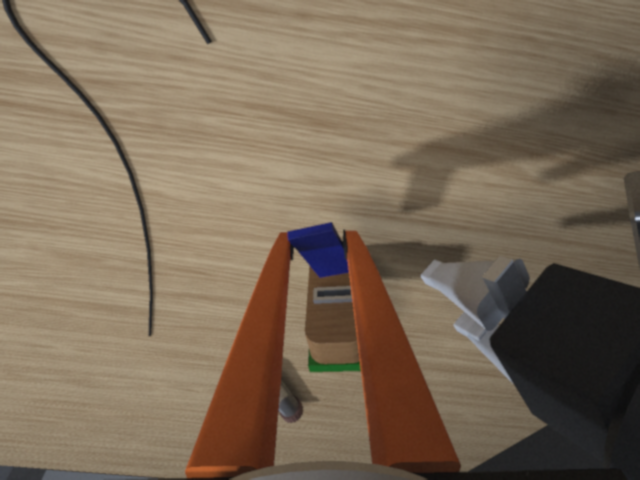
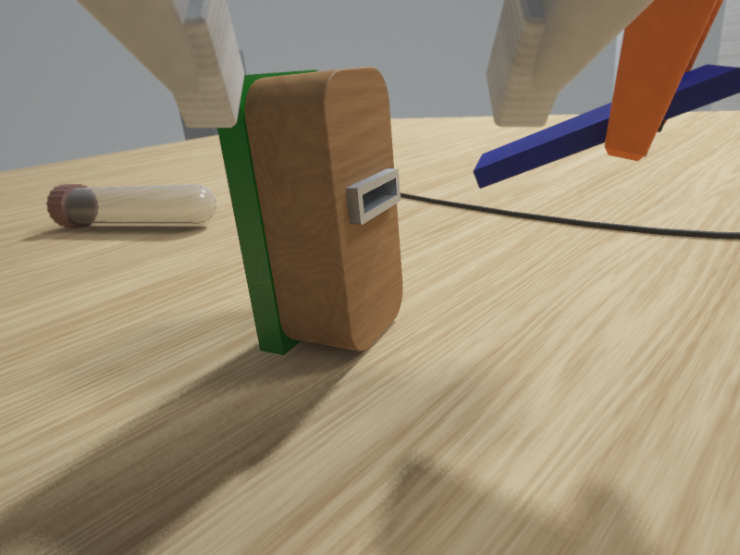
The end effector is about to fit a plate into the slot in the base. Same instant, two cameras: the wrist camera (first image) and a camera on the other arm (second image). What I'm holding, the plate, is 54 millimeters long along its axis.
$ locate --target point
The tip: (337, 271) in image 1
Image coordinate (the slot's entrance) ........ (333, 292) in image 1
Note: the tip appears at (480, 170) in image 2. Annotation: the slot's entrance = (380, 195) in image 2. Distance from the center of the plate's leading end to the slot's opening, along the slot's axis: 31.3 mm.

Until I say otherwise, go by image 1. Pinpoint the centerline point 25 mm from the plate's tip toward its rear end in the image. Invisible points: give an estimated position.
(326, 254)
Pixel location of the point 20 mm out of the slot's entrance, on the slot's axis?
(330, 273)
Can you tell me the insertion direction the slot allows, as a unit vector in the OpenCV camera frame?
[0.12, 0.72, 0.69]
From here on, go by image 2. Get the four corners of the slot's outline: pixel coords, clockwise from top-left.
(362, 195), (395, 177), (397, 195), (364, 214)
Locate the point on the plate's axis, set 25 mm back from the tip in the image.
(582, 131)
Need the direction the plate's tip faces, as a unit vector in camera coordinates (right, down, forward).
[-0.86, 0.28, 0.42]
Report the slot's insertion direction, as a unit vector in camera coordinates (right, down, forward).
[-0.88, -0.09, 0.46]
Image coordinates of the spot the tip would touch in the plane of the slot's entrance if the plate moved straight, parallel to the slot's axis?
(370, 171)
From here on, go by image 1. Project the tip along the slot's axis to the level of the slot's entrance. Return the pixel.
(341, 302)
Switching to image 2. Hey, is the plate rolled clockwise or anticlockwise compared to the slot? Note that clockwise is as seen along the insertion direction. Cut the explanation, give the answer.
Anticlockwise
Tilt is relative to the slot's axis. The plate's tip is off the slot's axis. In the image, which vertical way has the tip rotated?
Down
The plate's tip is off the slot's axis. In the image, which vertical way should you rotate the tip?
Up
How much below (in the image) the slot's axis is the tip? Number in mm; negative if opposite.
-6.8
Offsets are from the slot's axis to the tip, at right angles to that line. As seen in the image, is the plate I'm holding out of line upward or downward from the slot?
upward
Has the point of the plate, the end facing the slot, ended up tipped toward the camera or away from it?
Toward the camera
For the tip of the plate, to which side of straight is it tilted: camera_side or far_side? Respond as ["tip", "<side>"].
["tip", "camera_side"]
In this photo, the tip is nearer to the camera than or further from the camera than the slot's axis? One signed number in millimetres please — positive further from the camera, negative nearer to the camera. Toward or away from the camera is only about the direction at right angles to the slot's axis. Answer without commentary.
-6.6
